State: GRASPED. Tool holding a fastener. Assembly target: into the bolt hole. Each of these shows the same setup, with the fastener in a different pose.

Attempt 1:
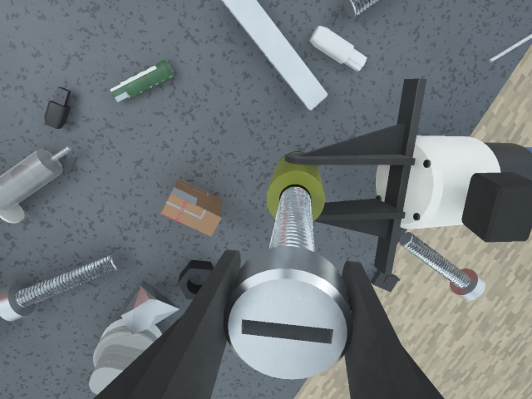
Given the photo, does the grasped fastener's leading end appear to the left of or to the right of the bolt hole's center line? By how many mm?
0.0 mm

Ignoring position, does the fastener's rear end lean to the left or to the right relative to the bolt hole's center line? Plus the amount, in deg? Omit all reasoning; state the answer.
0°

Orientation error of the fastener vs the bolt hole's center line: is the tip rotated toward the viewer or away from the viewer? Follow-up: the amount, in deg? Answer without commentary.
0°

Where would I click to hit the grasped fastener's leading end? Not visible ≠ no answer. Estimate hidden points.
(295, 200)

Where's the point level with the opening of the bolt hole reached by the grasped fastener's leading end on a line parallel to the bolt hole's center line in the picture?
(295, 199)

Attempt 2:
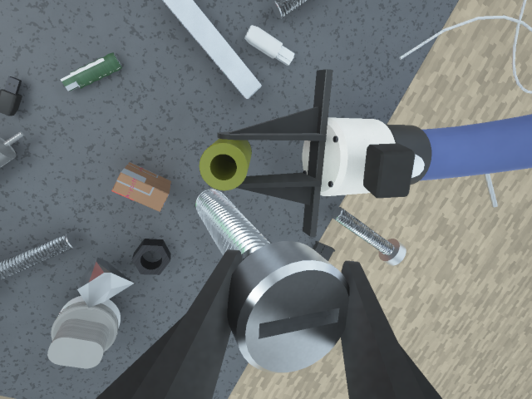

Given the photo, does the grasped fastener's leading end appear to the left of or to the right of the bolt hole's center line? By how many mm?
1.2 mm left

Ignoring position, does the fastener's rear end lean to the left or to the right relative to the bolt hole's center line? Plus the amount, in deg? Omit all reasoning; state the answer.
21° right

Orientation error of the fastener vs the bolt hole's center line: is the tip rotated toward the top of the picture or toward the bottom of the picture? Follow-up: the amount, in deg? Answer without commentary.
0°

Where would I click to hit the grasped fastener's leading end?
(210, 203)

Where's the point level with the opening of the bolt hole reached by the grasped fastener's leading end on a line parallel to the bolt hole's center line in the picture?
(222, 181)

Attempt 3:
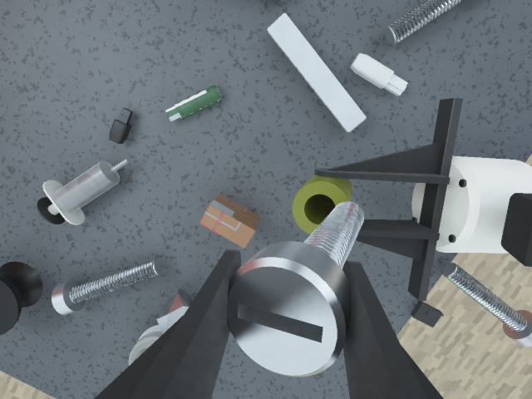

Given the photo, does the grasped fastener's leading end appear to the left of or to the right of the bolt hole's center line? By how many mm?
15.1 mm right

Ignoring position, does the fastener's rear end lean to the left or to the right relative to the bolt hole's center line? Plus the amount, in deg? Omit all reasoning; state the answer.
7° left

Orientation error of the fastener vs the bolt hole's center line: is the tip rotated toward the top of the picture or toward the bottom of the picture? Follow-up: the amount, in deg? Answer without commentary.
1° up

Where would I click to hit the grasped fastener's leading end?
(348, 215)

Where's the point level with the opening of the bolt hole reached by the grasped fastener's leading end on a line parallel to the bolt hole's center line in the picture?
(348, 212)

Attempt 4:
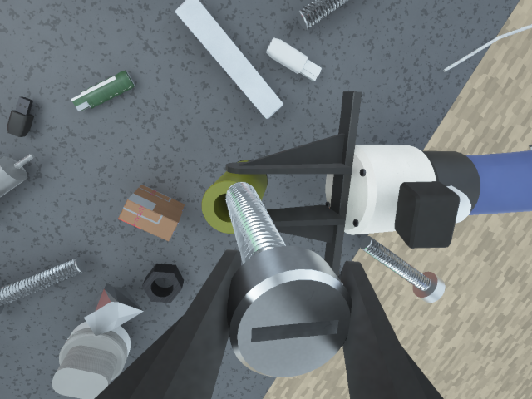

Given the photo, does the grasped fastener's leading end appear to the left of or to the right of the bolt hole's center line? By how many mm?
8.6 mm right

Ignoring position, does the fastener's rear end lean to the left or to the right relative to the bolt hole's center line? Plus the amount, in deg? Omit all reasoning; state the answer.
17° right

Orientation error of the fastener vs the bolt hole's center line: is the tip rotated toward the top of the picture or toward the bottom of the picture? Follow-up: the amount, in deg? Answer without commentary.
2° up

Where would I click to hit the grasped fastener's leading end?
(240, 196)

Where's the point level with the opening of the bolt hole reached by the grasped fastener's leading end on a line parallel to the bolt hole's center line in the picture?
(243, 191)

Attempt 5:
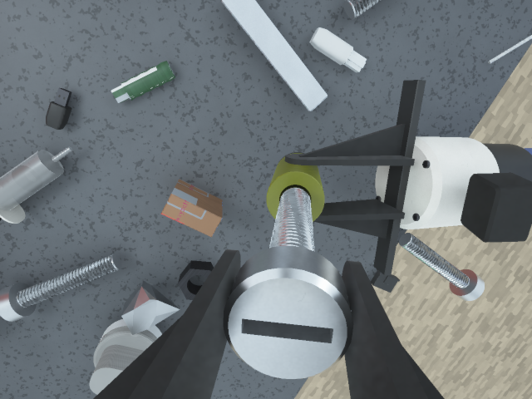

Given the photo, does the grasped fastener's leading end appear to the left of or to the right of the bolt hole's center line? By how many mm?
0.0 mm

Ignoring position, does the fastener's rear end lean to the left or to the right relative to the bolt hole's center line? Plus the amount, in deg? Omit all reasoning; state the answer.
0°

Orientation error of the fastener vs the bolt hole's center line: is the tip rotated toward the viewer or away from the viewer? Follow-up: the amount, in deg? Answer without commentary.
0°

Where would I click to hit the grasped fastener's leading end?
(295, 201)

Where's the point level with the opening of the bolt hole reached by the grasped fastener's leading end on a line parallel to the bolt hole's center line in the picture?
(295, 200)

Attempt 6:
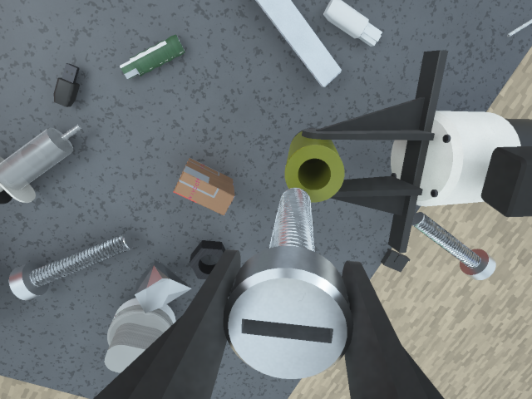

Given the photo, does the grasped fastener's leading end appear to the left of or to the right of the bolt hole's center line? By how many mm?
9.9 mm left

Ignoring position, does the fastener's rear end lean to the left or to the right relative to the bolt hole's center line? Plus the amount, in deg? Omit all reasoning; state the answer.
0°

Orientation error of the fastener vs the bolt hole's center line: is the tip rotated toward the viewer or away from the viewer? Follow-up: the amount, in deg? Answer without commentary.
3° away

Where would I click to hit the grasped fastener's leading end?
(295, 201)

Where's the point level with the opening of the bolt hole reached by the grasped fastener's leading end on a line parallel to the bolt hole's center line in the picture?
(295, 198)

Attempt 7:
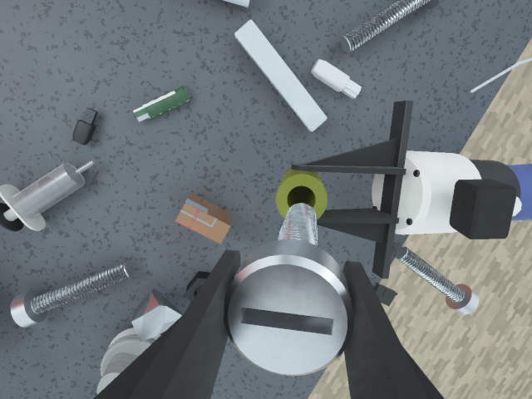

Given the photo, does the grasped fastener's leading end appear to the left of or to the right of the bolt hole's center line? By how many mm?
0.2 mm left

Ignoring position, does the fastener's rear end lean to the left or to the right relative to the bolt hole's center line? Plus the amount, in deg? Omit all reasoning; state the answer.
2° left

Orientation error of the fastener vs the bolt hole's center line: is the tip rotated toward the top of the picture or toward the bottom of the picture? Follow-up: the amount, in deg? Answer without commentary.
0°

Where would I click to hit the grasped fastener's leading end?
(301, 217)

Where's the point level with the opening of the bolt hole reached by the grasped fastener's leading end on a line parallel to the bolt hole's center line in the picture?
(300, 207)
